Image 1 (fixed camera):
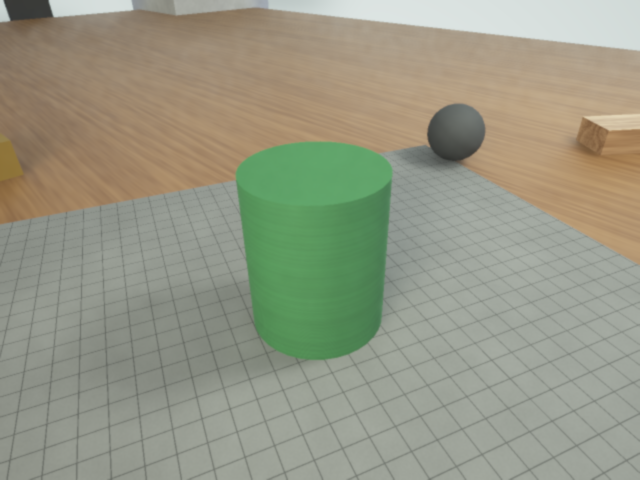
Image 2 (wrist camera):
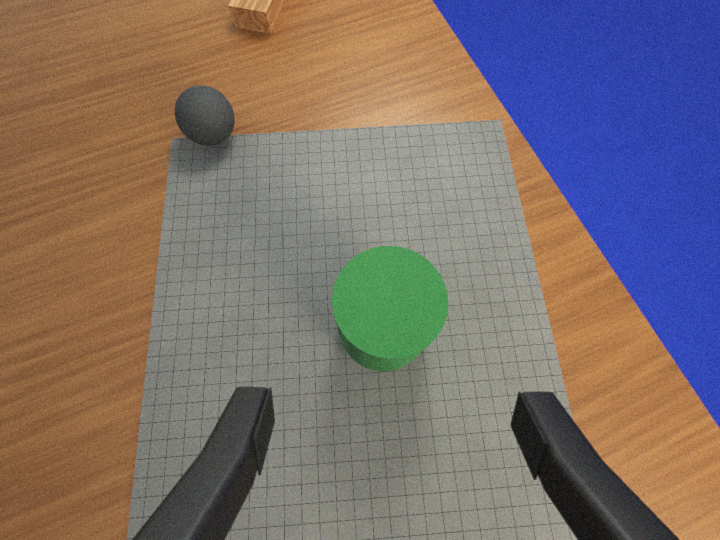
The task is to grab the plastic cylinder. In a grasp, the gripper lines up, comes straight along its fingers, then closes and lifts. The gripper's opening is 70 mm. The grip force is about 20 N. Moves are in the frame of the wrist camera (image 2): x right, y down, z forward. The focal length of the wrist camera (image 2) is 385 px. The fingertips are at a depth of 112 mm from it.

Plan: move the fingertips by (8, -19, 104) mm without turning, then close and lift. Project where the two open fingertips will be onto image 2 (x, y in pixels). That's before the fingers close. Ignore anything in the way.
(329, 305) and (454, 307)

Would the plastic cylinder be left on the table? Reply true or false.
false
